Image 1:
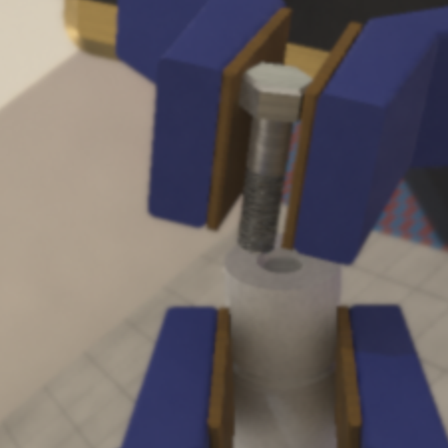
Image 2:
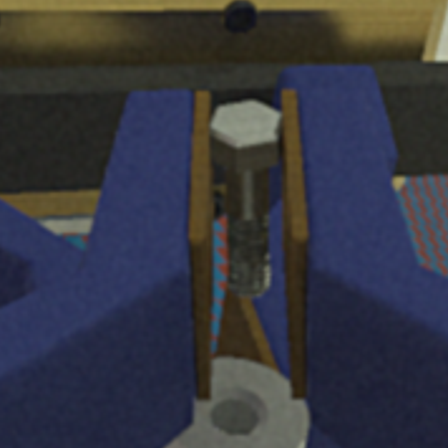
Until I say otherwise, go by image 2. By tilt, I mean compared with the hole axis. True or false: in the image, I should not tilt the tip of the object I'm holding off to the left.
False

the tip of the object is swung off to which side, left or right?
right

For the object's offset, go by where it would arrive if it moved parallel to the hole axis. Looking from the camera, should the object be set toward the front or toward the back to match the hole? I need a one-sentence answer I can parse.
It should be set toward the front.
